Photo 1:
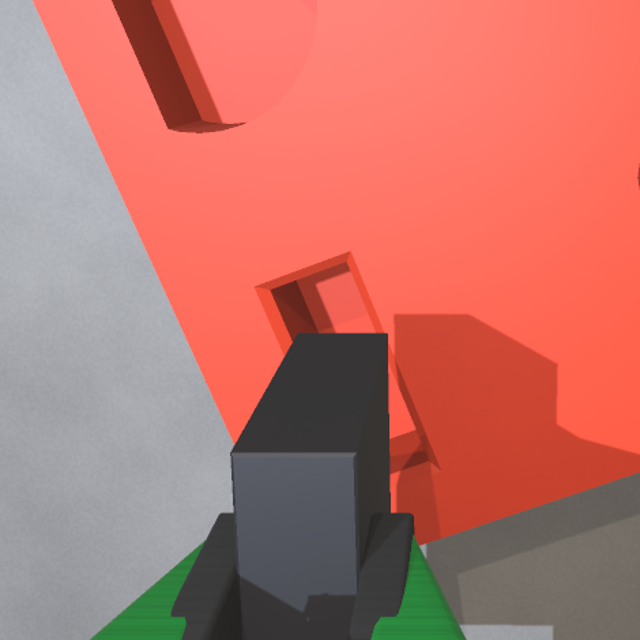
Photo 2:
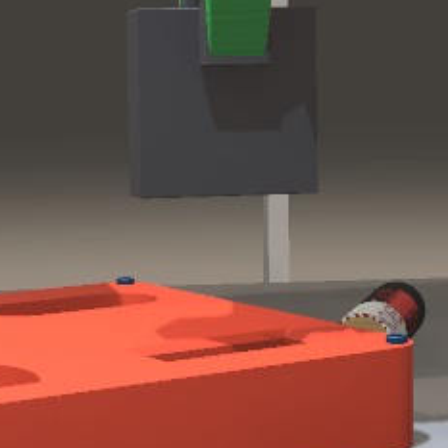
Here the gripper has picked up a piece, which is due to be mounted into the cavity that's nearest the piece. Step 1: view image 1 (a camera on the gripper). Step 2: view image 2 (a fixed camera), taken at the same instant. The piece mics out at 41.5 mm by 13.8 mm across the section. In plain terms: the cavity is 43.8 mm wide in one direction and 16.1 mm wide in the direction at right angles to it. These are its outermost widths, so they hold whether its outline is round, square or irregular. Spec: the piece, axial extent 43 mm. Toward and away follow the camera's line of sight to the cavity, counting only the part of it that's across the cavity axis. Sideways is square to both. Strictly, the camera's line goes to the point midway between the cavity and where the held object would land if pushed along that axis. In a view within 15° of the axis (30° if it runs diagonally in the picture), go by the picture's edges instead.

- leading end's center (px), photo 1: (346, 457)
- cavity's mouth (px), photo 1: (349, 380)
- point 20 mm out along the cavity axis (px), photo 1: (332, 421)
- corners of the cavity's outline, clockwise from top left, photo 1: (267, 292), (345, 263), (428, 465), (353, 491)
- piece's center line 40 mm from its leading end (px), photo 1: (304, 609)
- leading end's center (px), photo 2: (223, 194)
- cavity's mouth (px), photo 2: (230, 344)
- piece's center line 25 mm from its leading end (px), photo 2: (221, 86)
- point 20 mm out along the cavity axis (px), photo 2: (229, 258)
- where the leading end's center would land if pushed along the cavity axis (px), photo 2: (225, 340)
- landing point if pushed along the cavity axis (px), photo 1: (373, 380)
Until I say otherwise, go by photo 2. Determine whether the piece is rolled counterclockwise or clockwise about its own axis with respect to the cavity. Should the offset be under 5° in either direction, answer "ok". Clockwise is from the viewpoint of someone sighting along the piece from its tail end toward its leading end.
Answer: clockwise
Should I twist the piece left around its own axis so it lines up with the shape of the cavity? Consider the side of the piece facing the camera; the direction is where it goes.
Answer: no
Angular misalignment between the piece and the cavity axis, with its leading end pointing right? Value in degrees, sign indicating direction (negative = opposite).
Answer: 0
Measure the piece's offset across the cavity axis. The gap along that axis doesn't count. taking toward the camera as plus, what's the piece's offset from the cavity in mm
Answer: -4.6 mm
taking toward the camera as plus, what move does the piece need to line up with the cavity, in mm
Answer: +4.6 mm
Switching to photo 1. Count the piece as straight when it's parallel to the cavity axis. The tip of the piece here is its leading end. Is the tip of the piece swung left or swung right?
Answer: It's swung left.
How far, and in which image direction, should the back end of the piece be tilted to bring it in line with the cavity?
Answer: 2° to the left
